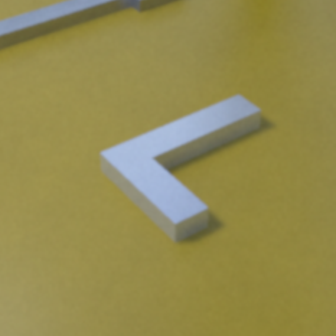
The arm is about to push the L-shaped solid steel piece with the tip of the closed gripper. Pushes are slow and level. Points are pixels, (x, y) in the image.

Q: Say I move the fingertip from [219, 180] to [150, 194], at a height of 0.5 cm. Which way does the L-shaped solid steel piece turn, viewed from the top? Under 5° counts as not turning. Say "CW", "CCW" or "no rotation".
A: CW
